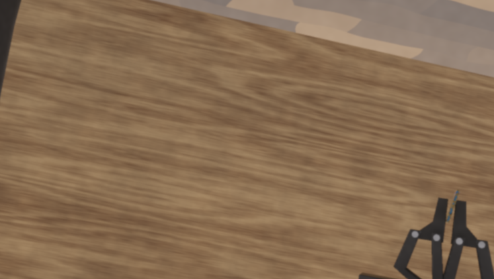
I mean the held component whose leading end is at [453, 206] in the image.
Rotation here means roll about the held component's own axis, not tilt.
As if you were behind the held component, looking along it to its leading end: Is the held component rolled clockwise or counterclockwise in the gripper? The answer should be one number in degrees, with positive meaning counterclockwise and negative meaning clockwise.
11

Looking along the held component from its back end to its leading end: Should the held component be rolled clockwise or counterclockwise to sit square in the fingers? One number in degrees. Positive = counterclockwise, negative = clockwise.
-11
